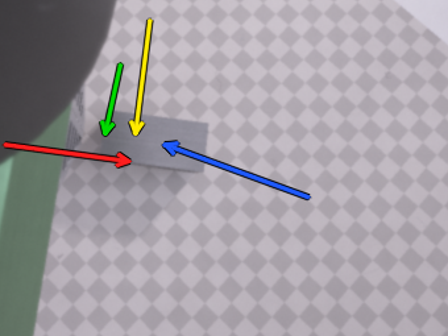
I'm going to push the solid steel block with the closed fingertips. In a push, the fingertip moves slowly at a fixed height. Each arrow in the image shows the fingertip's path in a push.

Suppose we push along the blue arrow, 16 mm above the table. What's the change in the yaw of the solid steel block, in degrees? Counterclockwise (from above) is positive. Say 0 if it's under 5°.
0
